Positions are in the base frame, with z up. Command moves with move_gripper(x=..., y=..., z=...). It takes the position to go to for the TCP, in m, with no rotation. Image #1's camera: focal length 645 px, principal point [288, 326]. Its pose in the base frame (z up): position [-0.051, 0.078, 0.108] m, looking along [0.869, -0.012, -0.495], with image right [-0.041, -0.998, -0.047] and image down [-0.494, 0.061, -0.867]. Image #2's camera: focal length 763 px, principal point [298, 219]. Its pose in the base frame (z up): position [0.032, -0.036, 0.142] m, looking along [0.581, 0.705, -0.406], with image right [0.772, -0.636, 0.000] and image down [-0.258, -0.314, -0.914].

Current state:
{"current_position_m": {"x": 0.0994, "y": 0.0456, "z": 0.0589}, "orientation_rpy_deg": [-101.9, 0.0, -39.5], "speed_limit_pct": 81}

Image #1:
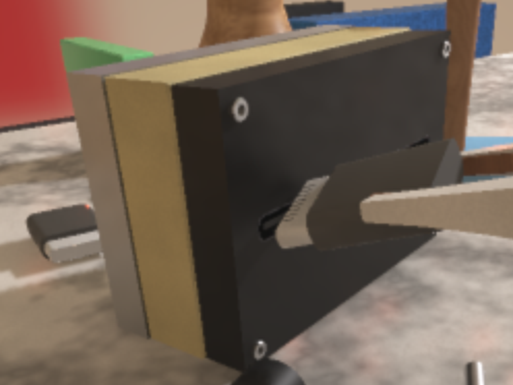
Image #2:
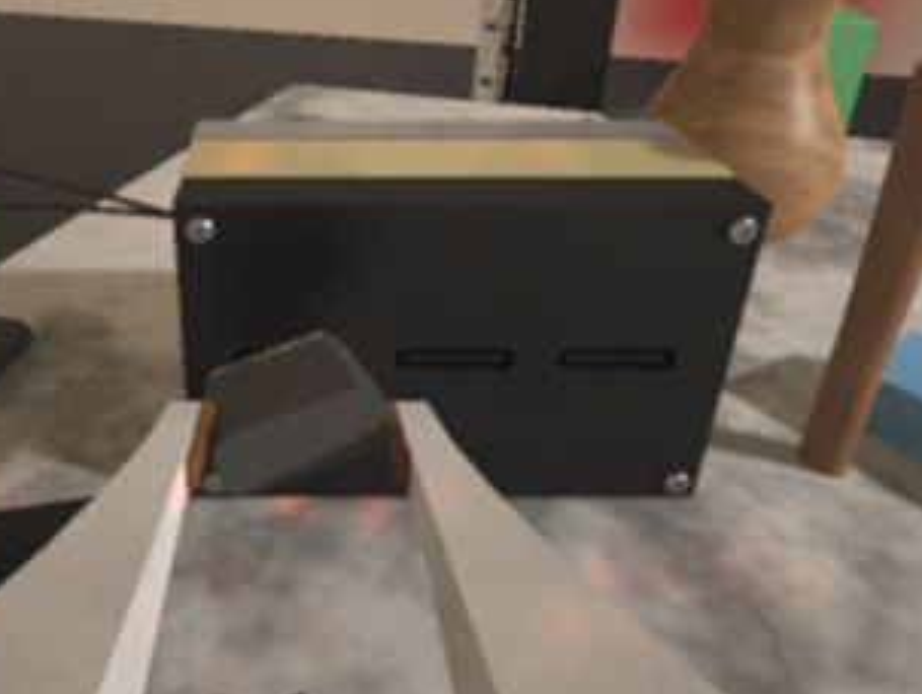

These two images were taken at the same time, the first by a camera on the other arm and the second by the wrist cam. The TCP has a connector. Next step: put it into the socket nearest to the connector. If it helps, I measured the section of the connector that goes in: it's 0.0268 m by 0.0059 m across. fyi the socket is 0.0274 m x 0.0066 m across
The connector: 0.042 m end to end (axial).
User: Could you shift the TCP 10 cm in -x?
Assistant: move_gripper(x=-0.0006, y=0.0456, z=0.0589)

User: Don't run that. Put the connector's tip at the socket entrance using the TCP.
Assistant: move_gripper(x=0.1063, y=0.0472, z=0.0560)
